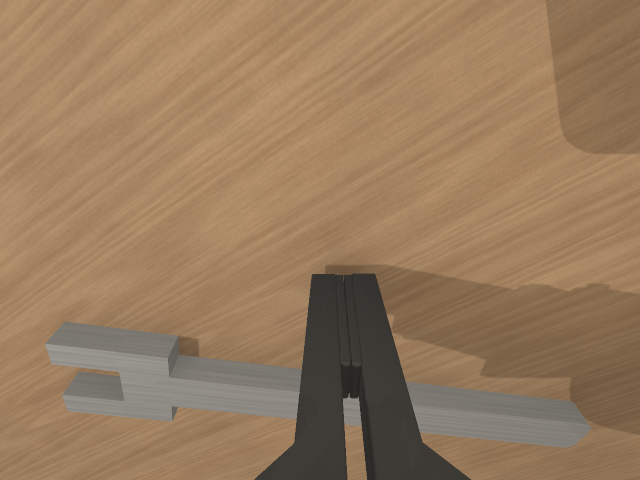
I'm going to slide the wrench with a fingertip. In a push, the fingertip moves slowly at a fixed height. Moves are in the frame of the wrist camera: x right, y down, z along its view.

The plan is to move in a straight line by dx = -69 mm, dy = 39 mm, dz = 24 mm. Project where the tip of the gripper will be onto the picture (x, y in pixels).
[132, 397]

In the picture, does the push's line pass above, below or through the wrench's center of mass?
Above it

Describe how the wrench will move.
It slides, and turns counterclockwise by about 15° (seen from above).
